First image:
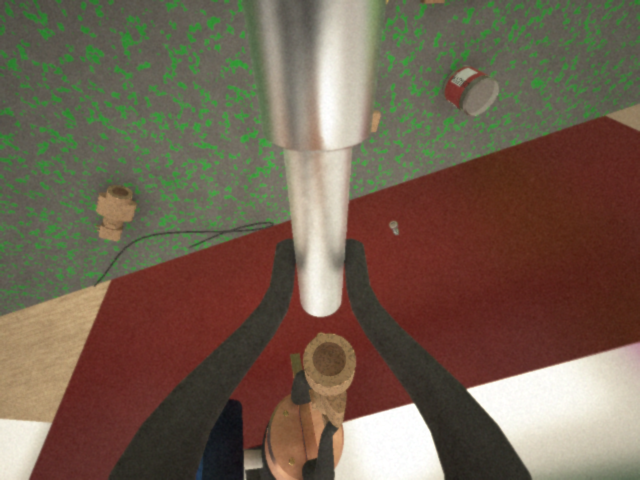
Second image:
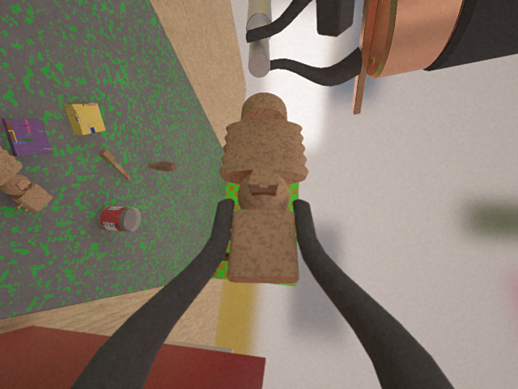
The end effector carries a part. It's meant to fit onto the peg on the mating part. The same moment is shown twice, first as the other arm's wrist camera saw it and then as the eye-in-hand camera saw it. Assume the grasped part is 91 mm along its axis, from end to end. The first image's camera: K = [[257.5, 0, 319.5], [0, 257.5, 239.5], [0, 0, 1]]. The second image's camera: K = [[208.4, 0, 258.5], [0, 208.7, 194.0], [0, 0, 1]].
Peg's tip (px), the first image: (320, 298)
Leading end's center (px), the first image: (329, 358)
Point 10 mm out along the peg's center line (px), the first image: (321, 312)
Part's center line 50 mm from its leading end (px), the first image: (329, 390)
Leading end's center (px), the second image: (264, 113)
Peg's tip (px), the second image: (259, 66)
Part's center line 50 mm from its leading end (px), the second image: (263, 183)
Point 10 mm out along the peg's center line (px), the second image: (259, 73)
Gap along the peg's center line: 48.4 mm
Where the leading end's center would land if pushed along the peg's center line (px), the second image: (263, 70)
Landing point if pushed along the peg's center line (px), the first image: (330, 303)

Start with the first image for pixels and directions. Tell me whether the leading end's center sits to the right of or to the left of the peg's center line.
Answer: Right

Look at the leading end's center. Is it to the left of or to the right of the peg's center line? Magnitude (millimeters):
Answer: Right, 3.7 mm

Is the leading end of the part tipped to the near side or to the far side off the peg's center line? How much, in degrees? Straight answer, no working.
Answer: Near side, 0.9°

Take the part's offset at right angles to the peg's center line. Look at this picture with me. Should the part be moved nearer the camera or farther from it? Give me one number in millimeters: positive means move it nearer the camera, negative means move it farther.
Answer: -2.1 mm

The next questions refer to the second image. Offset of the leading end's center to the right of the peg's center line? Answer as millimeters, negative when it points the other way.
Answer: +3.0

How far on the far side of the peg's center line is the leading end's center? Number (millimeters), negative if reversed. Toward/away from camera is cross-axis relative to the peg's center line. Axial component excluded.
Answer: +3.0

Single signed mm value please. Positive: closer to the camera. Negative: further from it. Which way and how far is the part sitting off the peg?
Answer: -3.0
